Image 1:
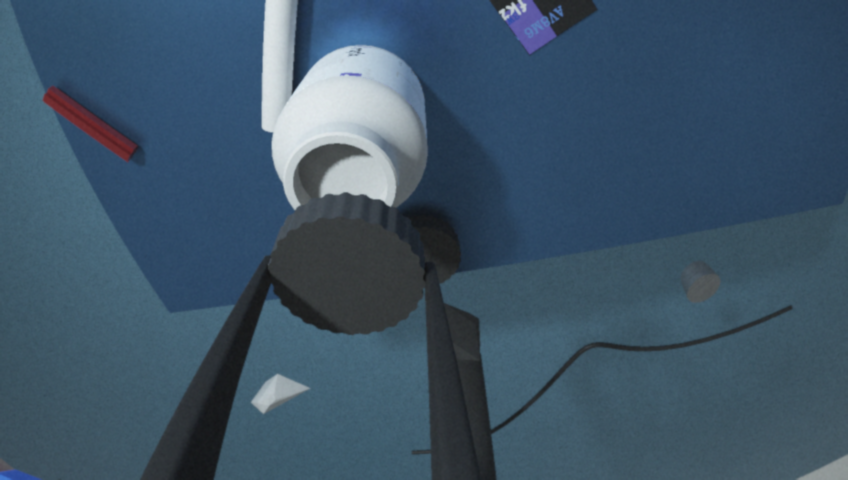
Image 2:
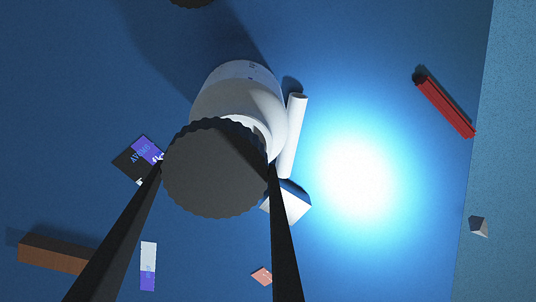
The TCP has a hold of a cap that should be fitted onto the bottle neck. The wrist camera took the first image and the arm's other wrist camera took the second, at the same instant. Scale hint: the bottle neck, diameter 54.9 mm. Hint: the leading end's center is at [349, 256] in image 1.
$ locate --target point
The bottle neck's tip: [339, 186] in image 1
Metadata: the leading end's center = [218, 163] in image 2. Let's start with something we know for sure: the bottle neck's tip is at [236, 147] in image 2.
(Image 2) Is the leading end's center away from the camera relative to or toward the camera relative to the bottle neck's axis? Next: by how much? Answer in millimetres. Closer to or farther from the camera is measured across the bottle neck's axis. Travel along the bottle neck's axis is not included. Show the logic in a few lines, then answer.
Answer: Image 2: leading end at [218, 163], bottle neck at [236, 147]
Image 1: leading end at [349, 256], bottle neck at [339, 186]
Let g be the gap along the axis, d the offset away from image 2's camera, and s the offset to the right in image 2
s ≈ -10.2 mm
In image 2 it looks 10.7 mm out along the axis: 0.47 g + 0.88 d + 0.04 s = 10.7
In image 1 it looks 26.5 mm out along the axis: 0.52 g - 0.85 d + 0.09 s = 26.5
Solving: g = 39.2 mm, d = -8.3 mm
=> 8.3 mm toward

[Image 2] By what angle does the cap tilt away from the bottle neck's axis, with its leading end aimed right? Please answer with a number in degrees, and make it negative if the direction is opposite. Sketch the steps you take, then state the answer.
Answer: Leading end at [218, 163]
10 mm back along its center line: [216, 171]
If it were straight, that would be at [216, 171]
The difference has a component of 0.0 px right
At about 1.73 px/mm, that's 0.0 / 1.73 = 0.0 mm
Its tail end leans asin(0.0 / 10) = 0° that way
=> 0
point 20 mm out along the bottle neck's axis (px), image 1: [333, 210]
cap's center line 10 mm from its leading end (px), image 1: [347, 272]
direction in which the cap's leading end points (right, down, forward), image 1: [-0.02, -0.61, 0.79]
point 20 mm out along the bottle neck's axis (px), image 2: [234, 161]
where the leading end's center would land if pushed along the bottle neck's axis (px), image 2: [224, 135]
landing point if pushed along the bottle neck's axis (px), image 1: [358, 204]

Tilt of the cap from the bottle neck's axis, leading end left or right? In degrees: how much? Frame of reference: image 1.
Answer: 0°
